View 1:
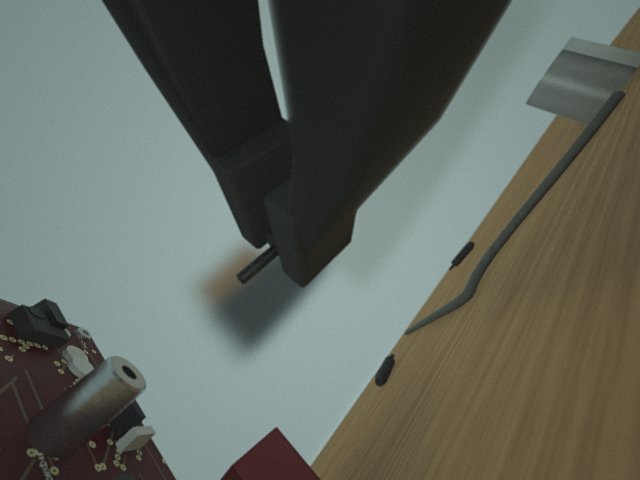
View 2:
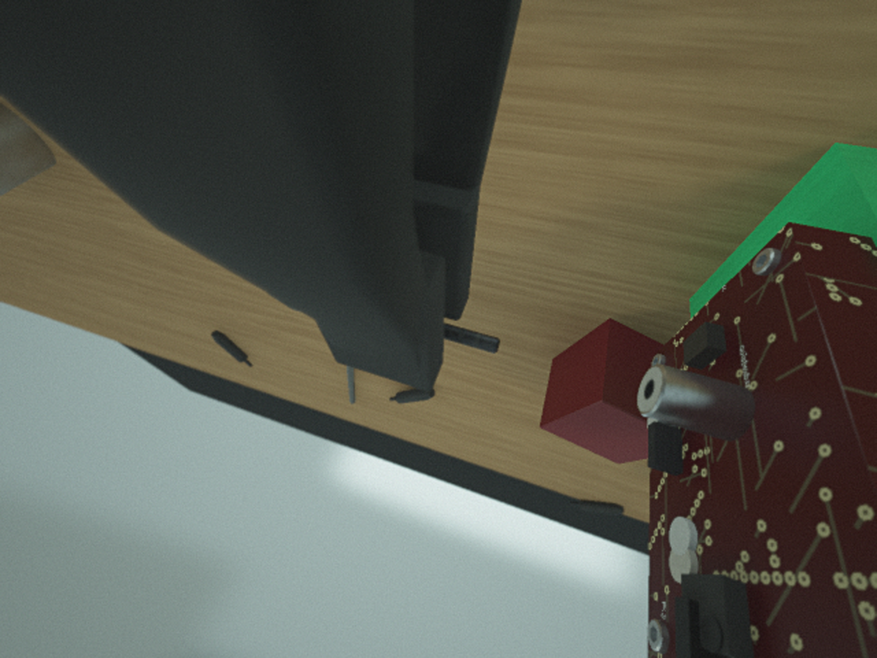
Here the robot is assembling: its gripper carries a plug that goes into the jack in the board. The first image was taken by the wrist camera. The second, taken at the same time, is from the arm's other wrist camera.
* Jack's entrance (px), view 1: (129,372)
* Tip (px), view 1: (239,280)
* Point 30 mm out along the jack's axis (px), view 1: (238,281)
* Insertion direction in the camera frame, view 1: [-0.67, 0.62, -0.41]
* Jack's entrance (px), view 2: (649,389)
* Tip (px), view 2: (498,346)
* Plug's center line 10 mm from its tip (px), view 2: (454,333)
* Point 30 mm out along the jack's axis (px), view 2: (500,347)
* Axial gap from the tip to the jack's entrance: 30.4 mm
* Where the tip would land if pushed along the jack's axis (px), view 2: (649,389)
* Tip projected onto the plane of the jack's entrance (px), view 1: (129,372)
